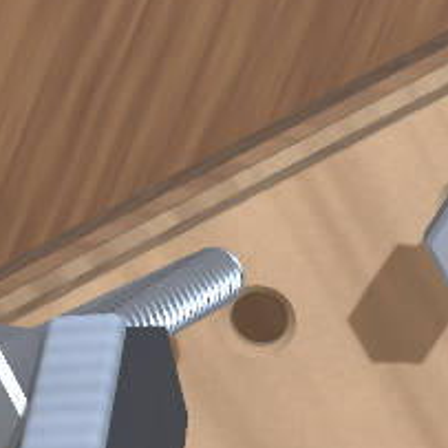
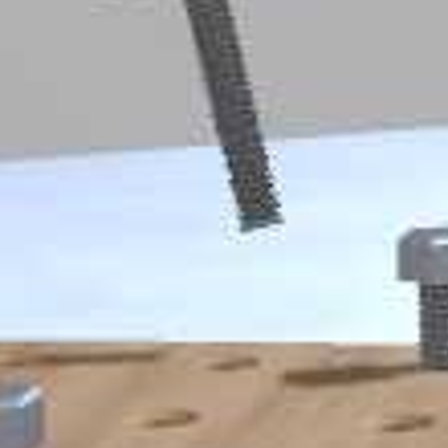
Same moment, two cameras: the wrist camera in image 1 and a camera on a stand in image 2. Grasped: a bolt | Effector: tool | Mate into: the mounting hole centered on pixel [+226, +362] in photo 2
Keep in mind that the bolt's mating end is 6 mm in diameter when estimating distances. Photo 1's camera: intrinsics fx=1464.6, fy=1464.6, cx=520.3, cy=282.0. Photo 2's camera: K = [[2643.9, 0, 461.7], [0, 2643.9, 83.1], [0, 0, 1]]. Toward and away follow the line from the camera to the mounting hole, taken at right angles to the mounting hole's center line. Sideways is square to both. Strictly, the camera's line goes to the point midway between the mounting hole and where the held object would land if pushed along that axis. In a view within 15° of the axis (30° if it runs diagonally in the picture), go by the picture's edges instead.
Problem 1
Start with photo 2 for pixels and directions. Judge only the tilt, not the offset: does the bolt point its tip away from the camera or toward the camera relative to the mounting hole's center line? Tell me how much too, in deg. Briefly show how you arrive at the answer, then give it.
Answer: If it were straight, the bolt would be seen about 81° from end-on
It's seen about 94° from end-on
Its back end leans 94 - 81 = 13° away from the camera, so its tip points toward the camera
Answer: Toward, 13°
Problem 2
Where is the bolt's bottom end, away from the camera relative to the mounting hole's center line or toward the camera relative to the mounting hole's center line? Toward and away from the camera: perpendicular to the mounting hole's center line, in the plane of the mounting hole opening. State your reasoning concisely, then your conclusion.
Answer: Photo 2: tip at (262,226), mounting hole at (226,362)
Photo 1: tip at (217,275), mounting hole at (257,321)
Let g be the gap along the axis, d the offset away from photo 2's camera, and s the offset to the right in photo 2
s ≈ 5.0 mm
In photo 2 it looks 16.4 mm out along the axis: 0.98 g + 0.21 d = 16.4
In photo 1 it looks -5.1 mm across the axis (right is positive): -0.9 d + 0.44 s = -5.1
Solving: g = 15.0 mm, d = 8.1 mm
Answer: Away
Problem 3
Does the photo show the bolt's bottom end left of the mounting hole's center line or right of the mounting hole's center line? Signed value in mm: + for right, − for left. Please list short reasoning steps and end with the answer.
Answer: Tip at (262,226), mounting hole at (226,362)
Gap along the axis ≈ 15.1 mm
Pushed straight in, it lands at (266,346)
Its miss has a component of 40.8 px right
Scale that way ≈ 8.22 px/mm
Offset = 40.8 / 8.22 = 5.0 mm
Answer: 5.0
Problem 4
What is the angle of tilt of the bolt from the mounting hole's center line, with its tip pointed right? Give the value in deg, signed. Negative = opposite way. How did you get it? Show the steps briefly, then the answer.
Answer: Tip at (262,226)
20 mm back along its center line: (223,70)
If it were straight, that would be at (257,65)
The difference has a component of 33.9 px left
At about 8.16 px/mm, that's 33.9 / 8.16 = 4.2 mm
Its back end leans asin(4.2 / 20) = 12° that way, so its tip points right
Answer: 12
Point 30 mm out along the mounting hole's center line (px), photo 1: (219,421)
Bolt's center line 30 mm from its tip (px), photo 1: (46,363)
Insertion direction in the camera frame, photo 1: [-0.06, -0.27, 0.96]
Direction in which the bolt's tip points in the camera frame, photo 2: [0.25, 0.96, -0.10]
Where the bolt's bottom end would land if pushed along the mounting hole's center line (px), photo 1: (237,237)
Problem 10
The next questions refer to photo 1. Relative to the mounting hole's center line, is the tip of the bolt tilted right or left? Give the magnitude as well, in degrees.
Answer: Right, 17°
